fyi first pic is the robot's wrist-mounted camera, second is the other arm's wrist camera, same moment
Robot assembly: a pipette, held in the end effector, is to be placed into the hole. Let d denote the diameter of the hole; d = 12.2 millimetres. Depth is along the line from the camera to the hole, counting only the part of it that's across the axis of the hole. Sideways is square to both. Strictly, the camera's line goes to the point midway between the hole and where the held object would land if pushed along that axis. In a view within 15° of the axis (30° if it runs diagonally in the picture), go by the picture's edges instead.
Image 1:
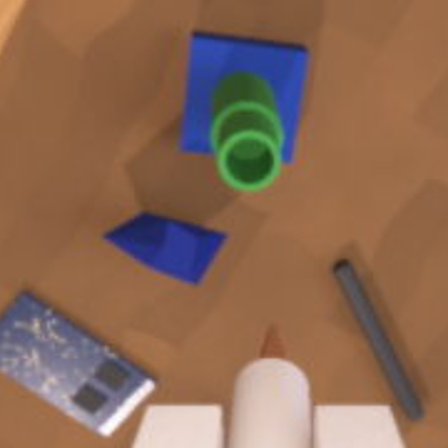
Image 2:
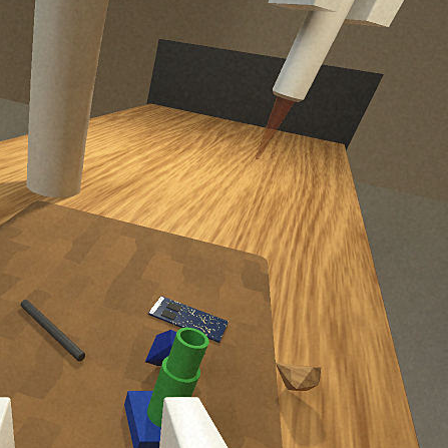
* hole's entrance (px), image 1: (249,161)
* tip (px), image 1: (272,327)
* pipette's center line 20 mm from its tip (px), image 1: (271,389)
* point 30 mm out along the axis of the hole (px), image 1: (254,204)
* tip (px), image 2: (256,158)
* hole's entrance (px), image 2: (192,337)
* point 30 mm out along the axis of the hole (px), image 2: (212,285)
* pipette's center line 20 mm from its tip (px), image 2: (286,96)
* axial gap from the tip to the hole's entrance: 83.6 mm
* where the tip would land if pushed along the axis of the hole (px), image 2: (191,337)
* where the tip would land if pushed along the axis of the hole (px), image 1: (252,162)

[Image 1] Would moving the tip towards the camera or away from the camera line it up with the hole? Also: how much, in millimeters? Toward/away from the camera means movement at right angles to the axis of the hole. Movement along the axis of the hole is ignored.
0.3 mm towards

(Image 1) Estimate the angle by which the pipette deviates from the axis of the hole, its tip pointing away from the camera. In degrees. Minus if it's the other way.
+5

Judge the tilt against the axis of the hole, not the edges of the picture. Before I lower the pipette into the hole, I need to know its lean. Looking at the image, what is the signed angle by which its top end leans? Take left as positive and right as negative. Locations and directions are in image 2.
-6°

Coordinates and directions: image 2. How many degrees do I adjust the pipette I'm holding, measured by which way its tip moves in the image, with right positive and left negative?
6°
